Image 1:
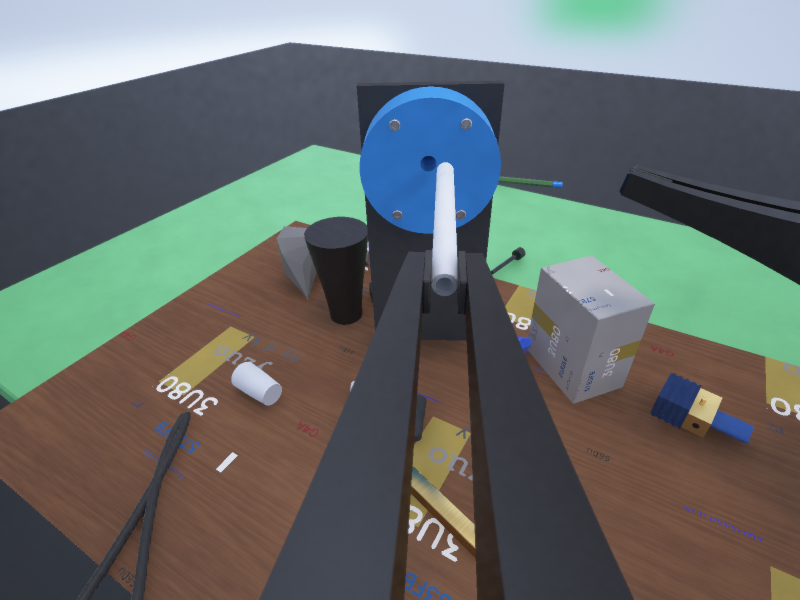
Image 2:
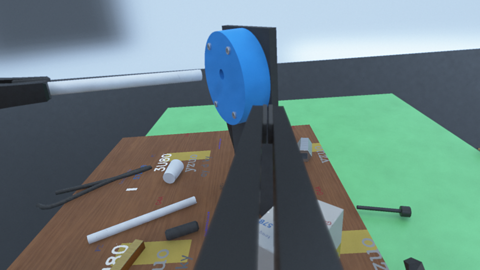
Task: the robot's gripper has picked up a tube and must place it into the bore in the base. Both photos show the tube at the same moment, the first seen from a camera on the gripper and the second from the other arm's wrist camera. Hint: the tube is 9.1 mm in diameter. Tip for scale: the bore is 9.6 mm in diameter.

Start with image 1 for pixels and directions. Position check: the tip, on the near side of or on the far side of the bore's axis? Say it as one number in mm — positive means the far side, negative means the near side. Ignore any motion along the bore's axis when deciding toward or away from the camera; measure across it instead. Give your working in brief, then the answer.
Image 1: tip at [445, 170], bore at [428, 163]
Image 2: tip at [200, 75], bore at [221, 74]
Let g be the gap along the axis, d the offset away from image 1's camera, and s the offset to the right in image 1
s ≈ 9.2 mm
In image 1 it looks 4.1 mm out along the axis: 0.37 g + 0.93 d - 0.04 s = 4.1
In image 2 it looks 17.4 mm out along the axis: 0.92 g + 0.06 d - 0.38 s = 17.4
Solving: g = 23.0 mm, d = -4.3 mm
Final answer: -4.3

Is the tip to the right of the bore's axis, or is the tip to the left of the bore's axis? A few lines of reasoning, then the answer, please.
Tip at [445, 170], bore at [428, 163]
Gap along the axis ≈ 23.0 mm
Pushed straight in, it lands at [443, 155]
Its miss has a component of 15.7 px right
Scale that way ≈ 1.72 px/mm
Offset = 15.7 / 1.72 = 9.1 mm
Final answer: Right

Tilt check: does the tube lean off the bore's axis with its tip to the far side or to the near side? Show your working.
If it were straight, the tube would be seen about 22° from end-on
It's seen about 18° from end-on
Its tail end leans 22 - 18 = 4° to the near side, so its tip points to the far side
Final answer: Far side

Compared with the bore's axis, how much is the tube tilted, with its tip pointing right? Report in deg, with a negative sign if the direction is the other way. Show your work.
Tip at [445, 170]
50 mm back along its center line: [445, 205]
If it were straight, that would be at [449, 213]
The difference has a component of 4.1 px left
At about 2.2 px/mm, that's 4.1 / 2.2 = 1.9 mm
Its tail end leans asin(1.9 / 50) = 2° that way, so its tip points right
Final answer: 2

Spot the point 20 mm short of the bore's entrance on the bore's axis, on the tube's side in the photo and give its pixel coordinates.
[428, 177]

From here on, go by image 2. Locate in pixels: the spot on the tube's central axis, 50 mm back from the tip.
[138, 80]

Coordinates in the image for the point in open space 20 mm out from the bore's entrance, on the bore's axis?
[200, 78]

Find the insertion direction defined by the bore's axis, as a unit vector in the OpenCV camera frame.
[0.88, -0.26, 0.40]

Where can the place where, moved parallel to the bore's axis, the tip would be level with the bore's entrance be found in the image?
[225, 70]

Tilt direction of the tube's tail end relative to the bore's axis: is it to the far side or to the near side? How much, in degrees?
Far side, 1°
